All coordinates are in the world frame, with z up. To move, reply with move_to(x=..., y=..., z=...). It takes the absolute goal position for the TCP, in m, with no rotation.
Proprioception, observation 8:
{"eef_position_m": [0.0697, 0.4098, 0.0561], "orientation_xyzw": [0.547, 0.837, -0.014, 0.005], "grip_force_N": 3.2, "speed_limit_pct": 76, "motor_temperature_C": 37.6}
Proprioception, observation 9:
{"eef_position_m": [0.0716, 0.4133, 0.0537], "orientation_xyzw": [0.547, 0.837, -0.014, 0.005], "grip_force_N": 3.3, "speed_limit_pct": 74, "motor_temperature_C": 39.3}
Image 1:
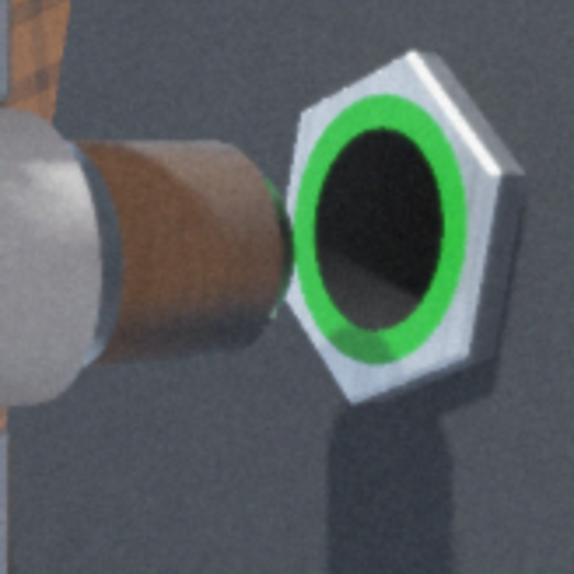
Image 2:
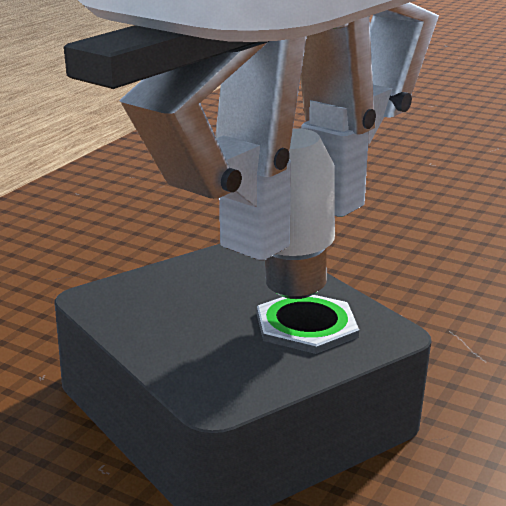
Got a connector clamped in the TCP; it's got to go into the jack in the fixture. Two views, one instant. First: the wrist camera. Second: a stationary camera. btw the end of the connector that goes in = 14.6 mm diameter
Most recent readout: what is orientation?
[0.547, 0.837, -0.014, 0.005]
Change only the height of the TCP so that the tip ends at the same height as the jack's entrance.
move_to(x=0.0716, y=0.4133, z=0.0462)
